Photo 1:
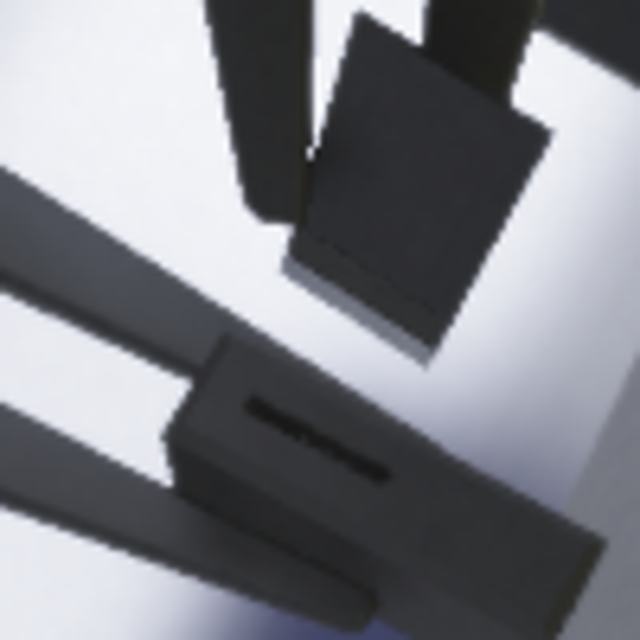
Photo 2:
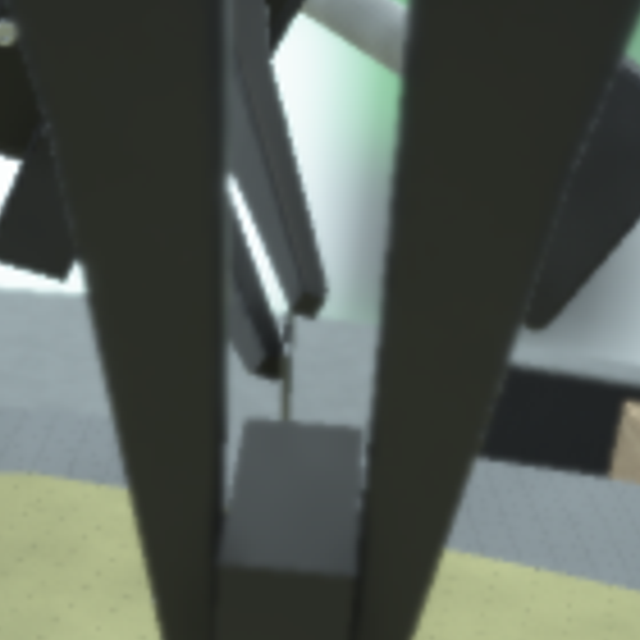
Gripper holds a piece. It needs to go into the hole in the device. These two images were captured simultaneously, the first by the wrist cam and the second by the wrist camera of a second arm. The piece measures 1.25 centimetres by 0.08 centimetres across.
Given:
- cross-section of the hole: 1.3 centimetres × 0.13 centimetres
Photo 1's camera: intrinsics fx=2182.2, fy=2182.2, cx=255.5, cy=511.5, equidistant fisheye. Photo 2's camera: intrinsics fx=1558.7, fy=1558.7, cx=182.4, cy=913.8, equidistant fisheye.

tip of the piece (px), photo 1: (355, 317)
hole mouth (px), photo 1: (318, 440)
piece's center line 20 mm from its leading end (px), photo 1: (397, 212)
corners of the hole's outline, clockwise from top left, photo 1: (253, 395), (391, 471), (383, 485), (245, 408)
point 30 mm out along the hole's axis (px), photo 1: (317, 311)
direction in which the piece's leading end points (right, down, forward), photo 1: [-0.09, 0.24, 0.97]
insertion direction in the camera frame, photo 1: [0.03, 0.26, 0.96]
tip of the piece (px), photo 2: (285, 409)
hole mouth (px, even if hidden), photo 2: (292, 525)
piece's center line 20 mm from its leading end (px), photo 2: (289, 347)
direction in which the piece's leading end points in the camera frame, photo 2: [-0.08, 0.65, -0.76]
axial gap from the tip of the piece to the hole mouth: 25.9 mm
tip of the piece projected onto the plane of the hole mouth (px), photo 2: (267, 539)
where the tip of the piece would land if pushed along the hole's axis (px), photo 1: (351, 427)
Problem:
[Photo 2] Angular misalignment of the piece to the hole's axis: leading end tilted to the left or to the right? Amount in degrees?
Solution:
2° right
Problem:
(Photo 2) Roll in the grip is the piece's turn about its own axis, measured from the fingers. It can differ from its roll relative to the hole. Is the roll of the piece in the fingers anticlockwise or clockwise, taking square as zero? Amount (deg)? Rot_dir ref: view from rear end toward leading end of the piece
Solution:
27° clockwise
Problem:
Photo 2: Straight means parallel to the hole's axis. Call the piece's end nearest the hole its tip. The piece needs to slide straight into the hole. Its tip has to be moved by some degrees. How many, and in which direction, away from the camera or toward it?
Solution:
7 degrees, away from the camera.
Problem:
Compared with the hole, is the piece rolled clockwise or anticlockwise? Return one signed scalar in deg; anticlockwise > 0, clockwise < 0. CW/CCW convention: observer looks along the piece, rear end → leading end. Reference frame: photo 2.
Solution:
-3
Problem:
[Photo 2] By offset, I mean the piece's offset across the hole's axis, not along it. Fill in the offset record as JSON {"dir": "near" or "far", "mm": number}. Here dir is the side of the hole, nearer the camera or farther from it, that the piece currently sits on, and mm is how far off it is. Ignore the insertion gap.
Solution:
{"dir": "far", "mm": 1.9}
